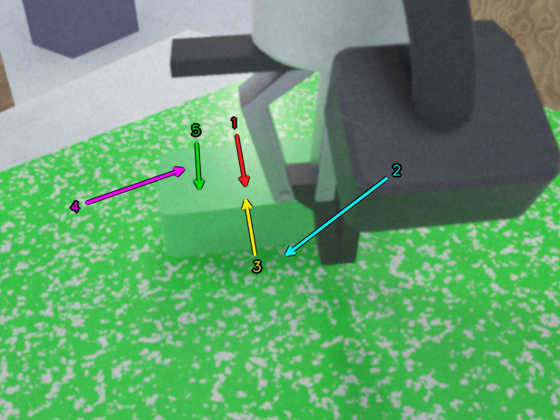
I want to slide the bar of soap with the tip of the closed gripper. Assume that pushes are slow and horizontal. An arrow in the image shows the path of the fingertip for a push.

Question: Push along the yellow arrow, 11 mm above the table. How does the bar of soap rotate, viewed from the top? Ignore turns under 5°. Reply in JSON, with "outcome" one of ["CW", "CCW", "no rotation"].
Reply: {"outcome": "no rotation"}
